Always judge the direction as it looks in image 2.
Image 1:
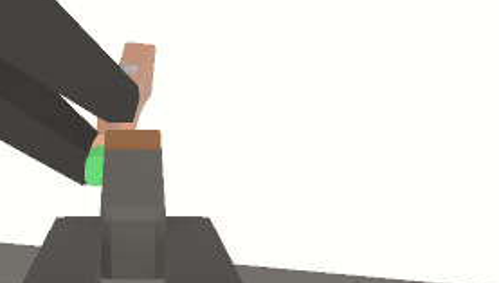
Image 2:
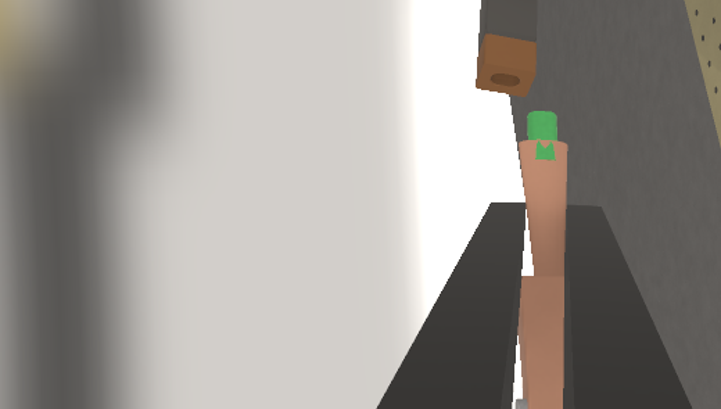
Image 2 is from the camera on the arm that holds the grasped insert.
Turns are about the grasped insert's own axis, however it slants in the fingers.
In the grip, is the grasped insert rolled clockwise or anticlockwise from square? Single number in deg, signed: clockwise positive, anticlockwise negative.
10

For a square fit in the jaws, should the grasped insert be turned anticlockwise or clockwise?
anticlockwise
